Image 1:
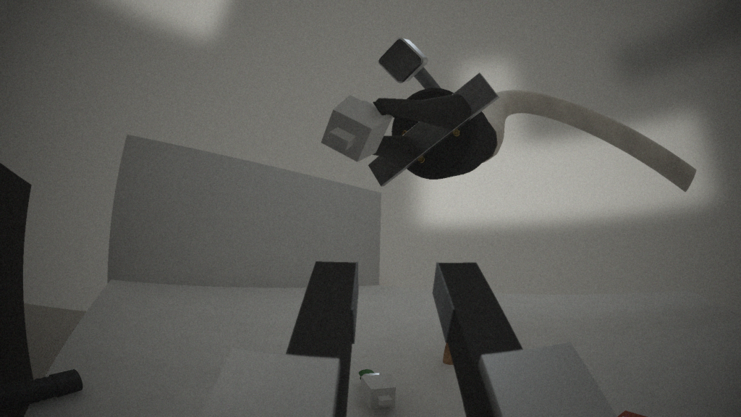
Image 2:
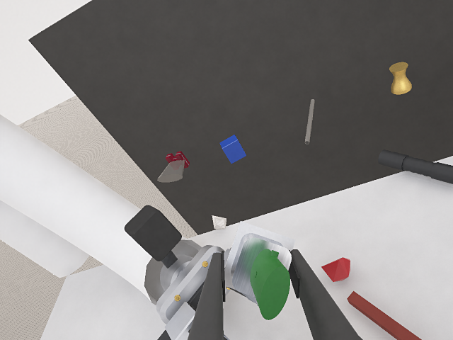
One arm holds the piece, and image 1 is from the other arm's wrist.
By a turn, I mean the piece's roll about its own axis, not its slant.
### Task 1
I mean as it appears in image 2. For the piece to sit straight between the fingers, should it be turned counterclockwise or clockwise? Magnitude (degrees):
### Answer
21° counterclockwise
